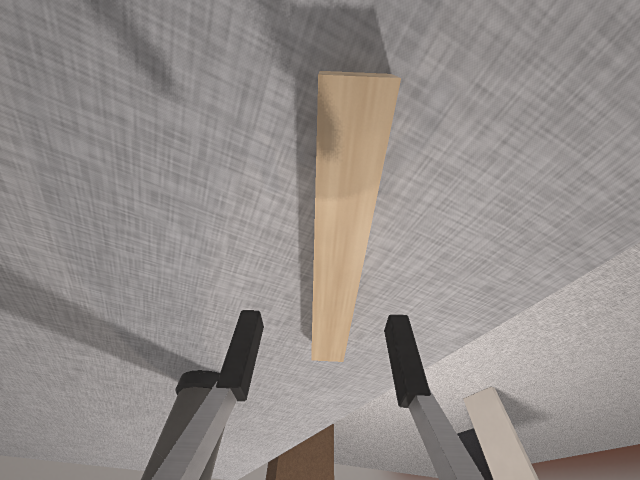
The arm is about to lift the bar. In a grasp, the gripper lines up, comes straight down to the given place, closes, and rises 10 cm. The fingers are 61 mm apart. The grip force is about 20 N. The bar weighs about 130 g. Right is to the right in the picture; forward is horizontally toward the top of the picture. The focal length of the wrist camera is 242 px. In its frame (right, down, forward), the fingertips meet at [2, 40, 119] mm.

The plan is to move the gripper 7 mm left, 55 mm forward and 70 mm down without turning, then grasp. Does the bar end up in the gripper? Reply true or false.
false
